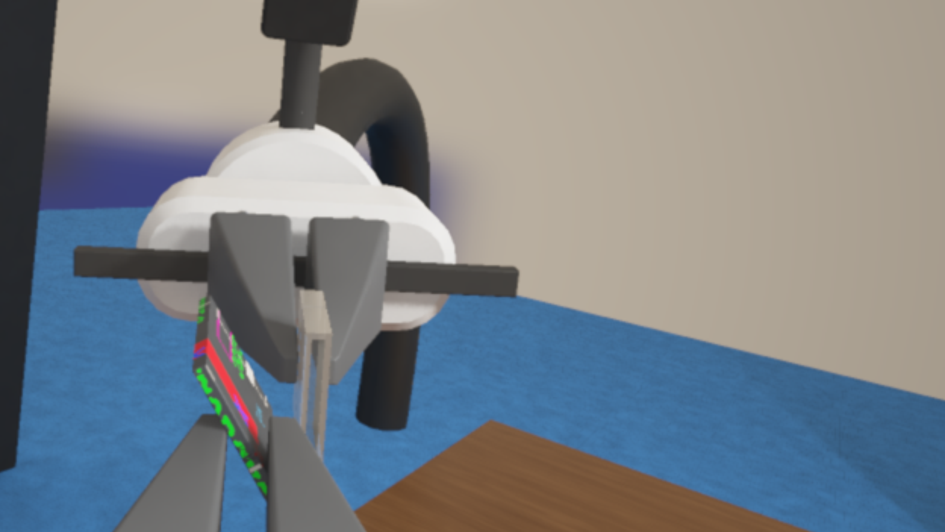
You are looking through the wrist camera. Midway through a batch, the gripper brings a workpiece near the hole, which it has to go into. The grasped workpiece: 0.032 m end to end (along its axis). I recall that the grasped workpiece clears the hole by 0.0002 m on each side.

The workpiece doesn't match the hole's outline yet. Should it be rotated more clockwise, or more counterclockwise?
It should be rotated more clockwise.
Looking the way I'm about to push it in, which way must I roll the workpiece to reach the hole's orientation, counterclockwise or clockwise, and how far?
Clockwise, 30°.
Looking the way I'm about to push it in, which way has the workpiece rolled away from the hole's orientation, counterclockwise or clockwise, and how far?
Counterclockwise, 30°.
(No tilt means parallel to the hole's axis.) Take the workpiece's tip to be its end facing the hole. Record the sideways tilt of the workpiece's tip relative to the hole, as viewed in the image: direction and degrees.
Left, 3°
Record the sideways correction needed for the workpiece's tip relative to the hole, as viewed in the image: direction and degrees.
Right, 3°
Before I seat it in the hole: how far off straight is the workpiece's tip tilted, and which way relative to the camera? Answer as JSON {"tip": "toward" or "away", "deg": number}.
{"tip": "away", "deg": 2}
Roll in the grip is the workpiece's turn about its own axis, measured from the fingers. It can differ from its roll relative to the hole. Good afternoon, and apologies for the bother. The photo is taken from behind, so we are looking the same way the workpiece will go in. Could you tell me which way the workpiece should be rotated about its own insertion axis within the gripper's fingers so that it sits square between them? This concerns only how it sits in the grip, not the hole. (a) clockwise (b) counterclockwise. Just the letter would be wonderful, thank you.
a
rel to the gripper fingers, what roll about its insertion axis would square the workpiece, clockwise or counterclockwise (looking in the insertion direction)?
clockwise
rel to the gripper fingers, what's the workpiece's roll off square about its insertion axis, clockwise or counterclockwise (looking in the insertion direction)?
counterclockwise
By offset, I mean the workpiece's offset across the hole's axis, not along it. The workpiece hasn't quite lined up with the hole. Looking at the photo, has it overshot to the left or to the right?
It has overshot to the left.
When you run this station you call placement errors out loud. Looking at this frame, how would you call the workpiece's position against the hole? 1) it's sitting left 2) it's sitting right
1
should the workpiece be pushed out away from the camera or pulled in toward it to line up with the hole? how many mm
pushed out away from the camera, 12.3 mm
